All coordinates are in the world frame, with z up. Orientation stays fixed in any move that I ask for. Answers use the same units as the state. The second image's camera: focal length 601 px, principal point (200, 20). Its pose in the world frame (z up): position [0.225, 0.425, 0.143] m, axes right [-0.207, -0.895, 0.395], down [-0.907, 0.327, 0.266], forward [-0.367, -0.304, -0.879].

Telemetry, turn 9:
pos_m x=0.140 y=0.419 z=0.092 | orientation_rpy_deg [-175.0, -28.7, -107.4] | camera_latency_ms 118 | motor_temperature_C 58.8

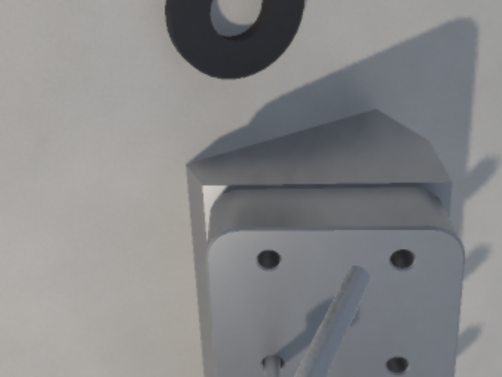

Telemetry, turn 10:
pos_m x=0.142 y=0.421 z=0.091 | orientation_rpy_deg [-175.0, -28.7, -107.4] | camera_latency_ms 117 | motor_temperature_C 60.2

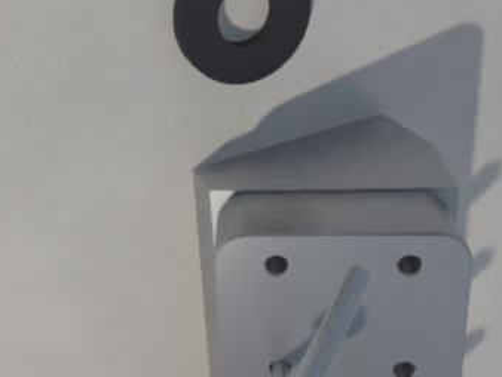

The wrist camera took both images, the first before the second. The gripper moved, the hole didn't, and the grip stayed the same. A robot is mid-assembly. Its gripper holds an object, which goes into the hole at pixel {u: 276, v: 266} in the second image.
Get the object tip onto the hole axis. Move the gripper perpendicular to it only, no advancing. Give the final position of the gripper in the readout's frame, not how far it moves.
x=0.119 y=0.438 z=0.084
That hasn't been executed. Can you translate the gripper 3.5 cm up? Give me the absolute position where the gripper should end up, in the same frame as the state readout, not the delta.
x=0.142 y=0.421 z=0.126
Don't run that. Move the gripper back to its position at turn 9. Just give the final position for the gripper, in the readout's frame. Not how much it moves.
x=0.140 y=0.419 z=0.092
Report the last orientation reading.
[-175.0, -28.7, -107.4]
